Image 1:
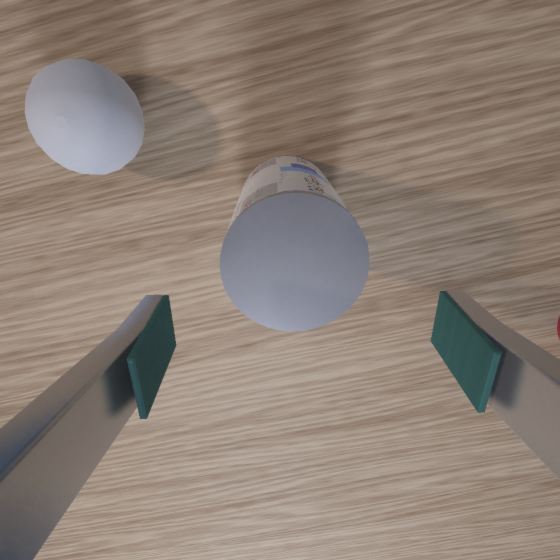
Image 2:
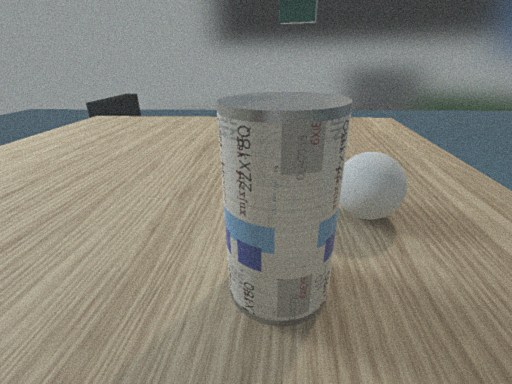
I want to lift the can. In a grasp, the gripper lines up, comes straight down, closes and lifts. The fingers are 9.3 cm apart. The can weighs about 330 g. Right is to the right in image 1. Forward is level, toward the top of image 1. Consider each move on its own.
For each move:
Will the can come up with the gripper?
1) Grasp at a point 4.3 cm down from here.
Yes
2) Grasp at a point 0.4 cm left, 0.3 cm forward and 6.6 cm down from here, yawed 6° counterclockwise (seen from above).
Yes
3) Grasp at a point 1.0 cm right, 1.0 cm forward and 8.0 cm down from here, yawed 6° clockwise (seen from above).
Yes
